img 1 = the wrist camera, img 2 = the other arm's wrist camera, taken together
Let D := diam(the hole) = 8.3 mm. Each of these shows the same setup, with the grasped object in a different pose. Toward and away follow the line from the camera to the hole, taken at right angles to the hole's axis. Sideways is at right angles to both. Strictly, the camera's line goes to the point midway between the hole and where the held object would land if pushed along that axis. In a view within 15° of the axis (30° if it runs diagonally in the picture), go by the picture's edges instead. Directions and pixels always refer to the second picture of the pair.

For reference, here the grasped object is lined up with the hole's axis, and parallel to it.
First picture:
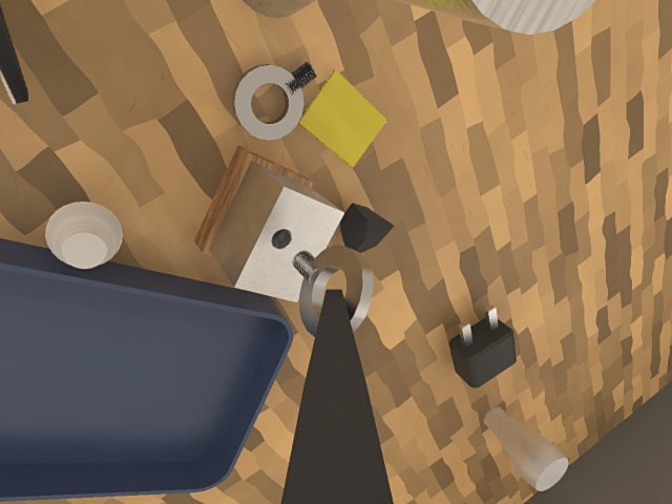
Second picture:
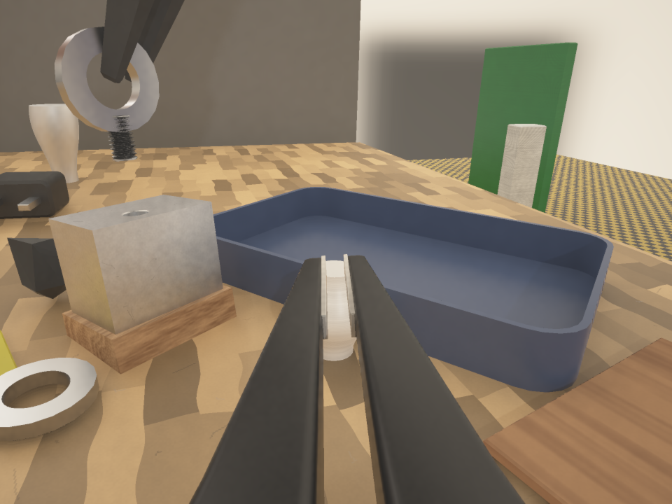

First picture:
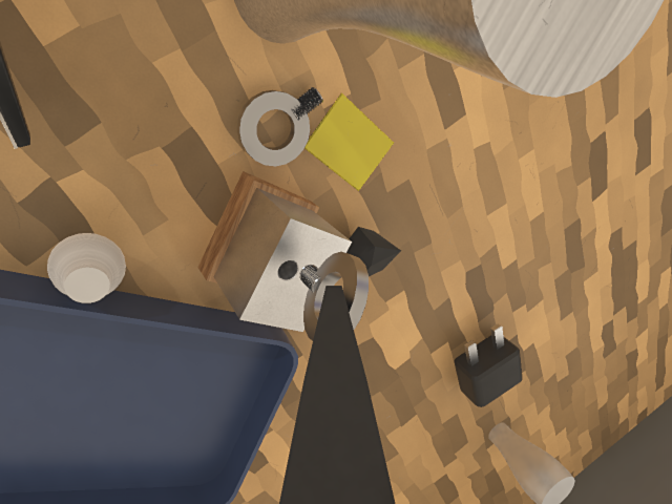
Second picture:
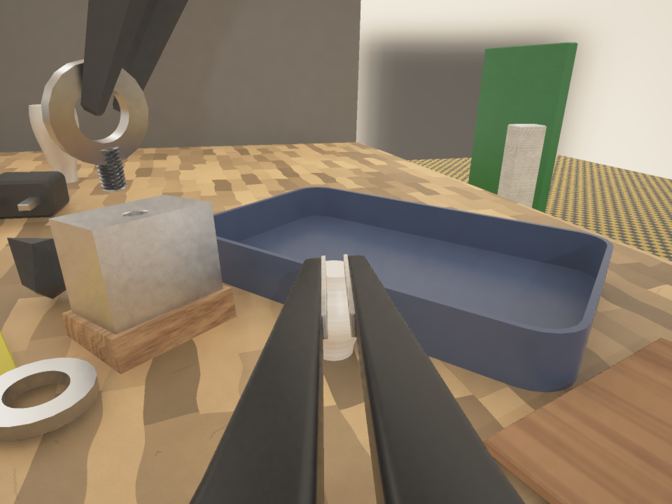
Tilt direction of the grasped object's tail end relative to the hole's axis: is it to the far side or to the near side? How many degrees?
12° to the near side
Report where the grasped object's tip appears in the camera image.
[114, 187]
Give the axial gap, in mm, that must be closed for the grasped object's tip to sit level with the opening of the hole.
9 mm

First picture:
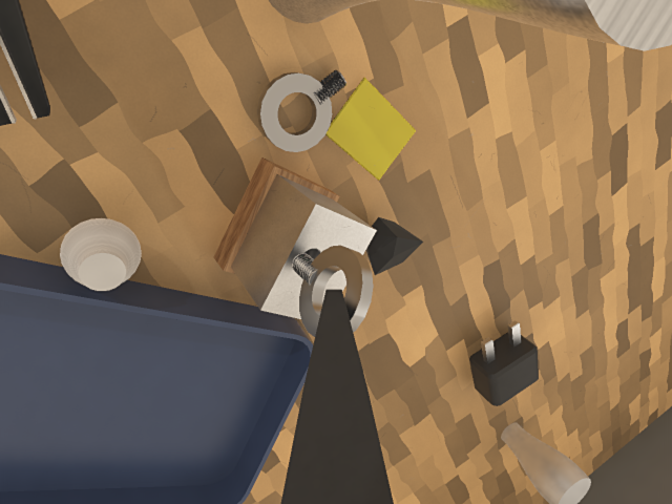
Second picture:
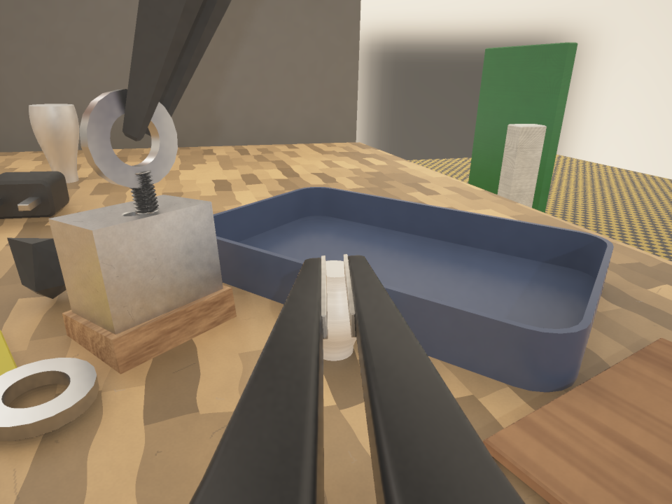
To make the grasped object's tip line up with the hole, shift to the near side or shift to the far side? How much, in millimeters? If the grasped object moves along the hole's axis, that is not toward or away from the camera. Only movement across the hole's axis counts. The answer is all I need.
2 mm to the far side
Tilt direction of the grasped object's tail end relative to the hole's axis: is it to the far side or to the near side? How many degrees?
2° to the near side
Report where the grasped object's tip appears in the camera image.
[147, 211]
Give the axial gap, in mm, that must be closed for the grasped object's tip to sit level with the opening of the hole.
0 mm

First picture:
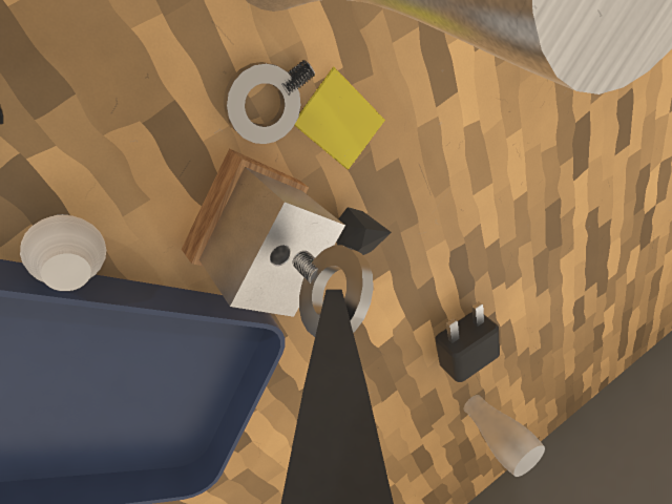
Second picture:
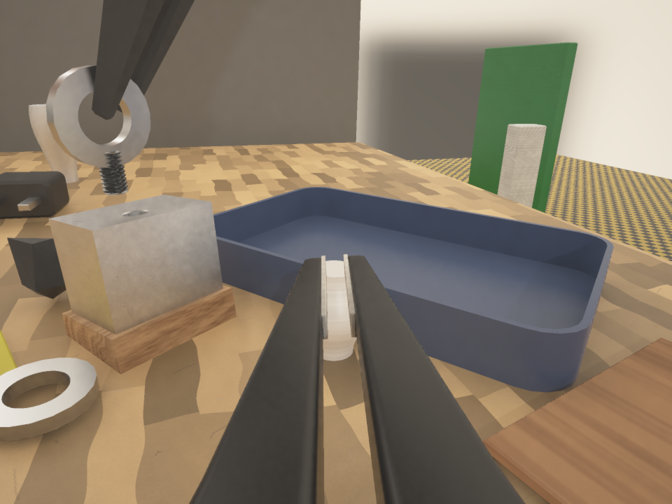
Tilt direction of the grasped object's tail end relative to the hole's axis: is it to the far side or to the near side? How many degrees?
5° to the near side
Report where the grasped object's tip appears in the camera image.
[116, 192]
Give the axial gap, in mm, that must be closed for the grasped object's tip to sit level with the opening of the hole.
8 mm

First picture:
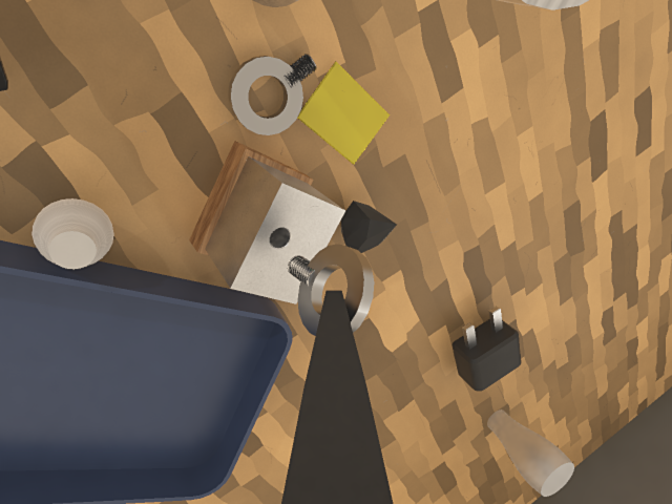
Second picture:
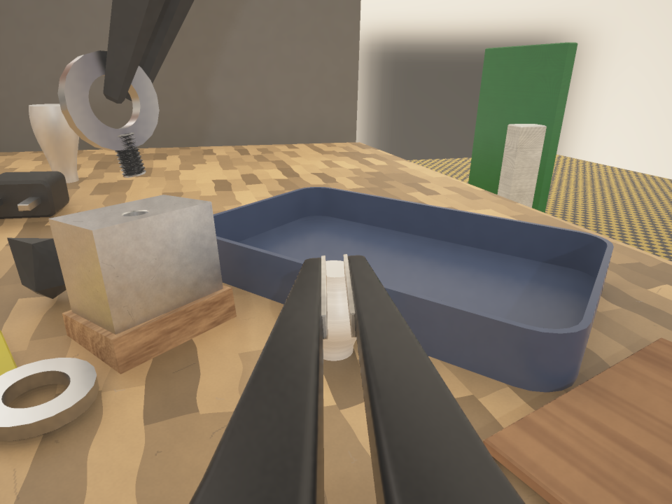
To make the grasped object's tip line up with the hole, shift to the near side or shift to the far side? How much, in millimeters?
5 mm to the near side
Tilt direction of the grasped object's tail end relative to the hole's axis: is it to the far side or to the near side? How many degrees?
1° to the near side
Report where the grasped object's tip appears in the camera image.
[135, 175]
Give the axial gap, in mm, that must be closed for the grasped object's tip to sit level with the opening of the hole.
12 mm

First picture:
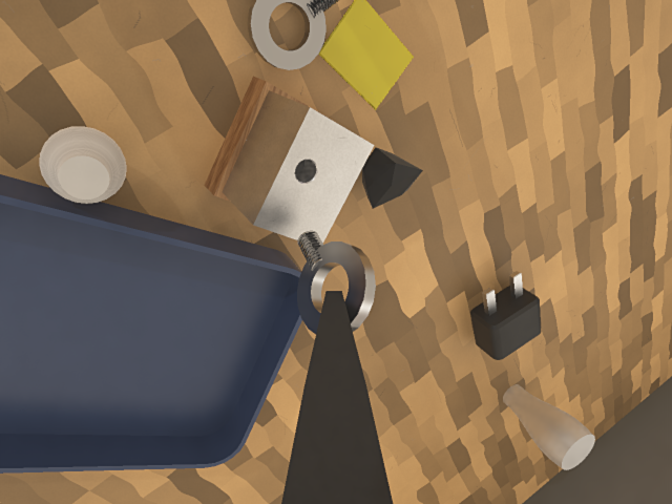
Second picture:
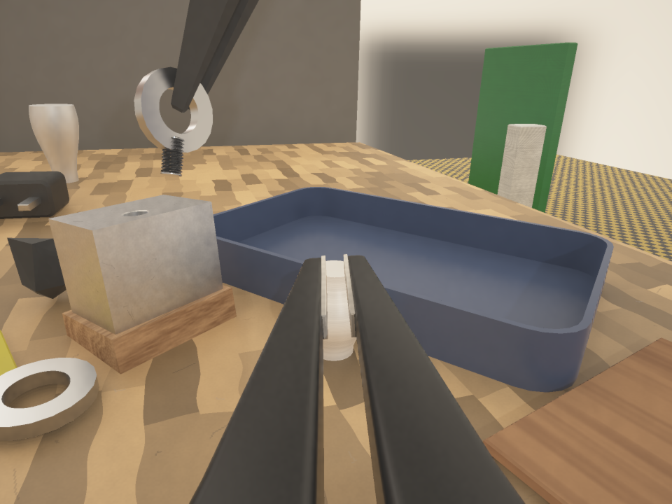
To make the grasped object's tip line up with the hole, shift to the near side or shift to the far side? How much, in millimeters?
16 mm to the near side
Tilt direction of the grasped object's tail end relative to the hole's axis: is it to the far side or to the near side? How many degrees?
14° to the far side
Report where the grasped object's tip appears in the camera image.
[171, 175]
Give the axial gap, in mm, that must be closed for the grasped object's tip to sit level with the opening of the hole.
9 mm
